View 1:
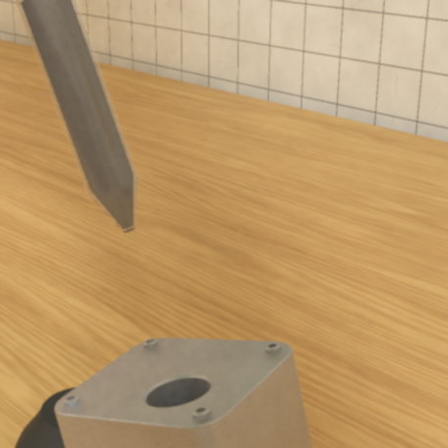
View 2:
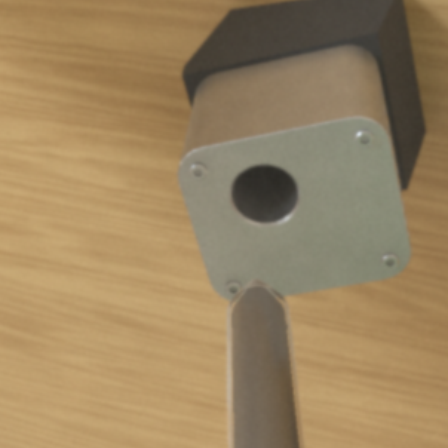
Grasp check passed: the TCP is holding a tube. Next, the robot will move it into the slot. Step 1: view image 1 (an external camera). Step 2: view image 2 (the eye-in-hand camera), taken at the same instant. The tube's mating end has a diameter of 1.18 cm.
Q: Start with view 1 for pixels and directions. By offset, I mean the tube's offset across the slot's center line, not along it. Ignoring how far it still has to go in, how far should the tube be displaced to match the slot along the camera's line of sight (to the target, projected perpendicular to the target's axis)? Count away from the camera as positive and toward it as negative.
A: +1.7 mm

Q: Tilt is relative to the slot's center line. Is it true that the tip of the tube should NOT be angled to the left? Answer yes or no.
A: no

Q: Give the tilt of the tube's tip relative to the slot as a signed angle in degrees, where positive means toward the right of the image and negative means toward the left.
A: +6°

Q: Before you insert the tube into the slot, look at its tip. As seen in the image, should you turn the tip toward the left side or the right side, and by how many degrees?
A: The left side, 6 degrees

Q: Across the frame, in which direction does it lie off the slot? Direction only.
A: left

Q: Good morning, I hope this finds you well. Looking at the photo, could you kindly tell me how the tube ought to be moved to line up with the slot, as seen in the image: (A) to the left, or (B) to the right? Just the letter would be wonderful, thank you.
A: B
